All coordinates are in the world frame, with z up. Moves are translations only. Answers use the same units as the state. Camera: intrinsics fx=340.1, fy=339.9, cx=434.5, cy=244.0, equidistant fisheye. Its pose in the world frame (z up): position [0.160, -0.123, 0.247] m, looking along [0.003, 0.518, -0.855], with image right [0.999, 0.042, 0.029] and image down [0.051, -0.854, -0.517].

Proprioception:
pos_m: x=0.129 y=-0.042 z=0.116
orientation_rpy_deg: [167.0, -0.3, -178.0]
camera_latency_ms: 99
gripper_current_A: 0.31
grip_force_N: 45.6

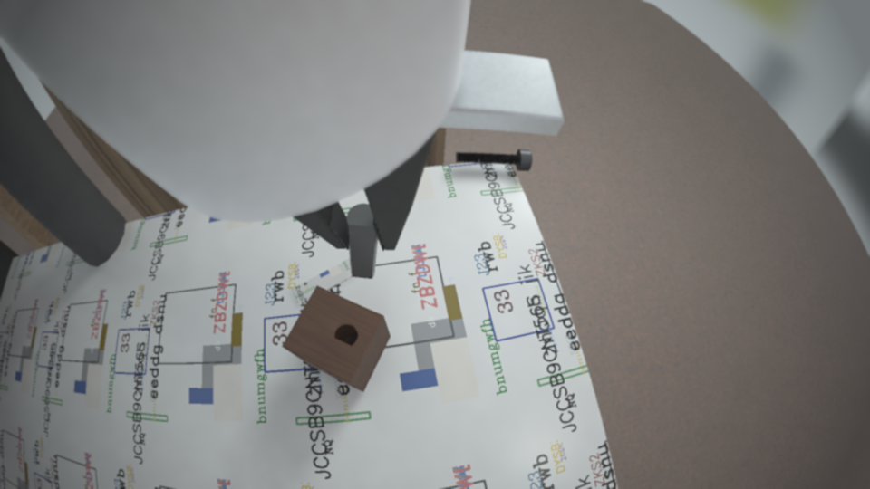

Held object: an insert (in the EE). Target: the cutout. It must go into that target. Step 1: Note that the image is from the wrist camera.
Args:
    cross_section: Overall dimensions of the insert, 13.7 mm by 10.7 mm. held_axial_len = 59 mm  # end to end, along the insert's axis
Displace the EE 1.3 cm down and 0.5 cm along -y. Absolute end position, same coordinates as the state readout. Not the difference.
x=0.129 y=-0.047 z=0.103
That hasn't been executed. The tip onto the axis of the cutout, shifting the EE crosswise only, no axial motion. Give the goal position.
x=0.116 y=-0.071 z=0.116
